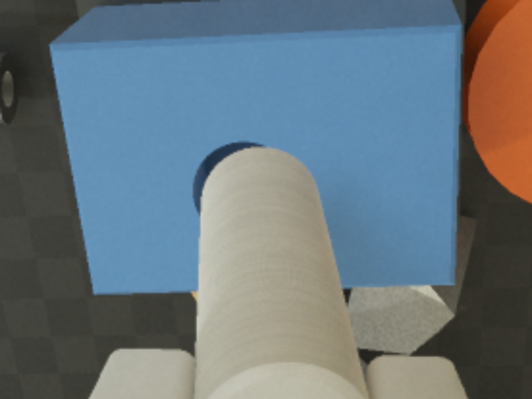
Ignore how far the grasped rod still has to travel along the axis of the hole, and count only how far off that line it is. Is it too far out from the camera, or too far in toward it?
Too far in toward the camera, 10.4 mm.
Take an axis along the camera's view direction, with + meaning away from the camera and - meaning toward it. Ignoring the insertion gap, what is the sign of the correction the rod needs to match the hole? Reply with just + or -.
+
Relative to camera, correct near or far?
Far
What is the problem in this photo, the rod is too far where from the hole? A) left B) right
B
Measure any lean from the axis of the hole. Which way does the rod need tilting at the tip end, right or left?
Right
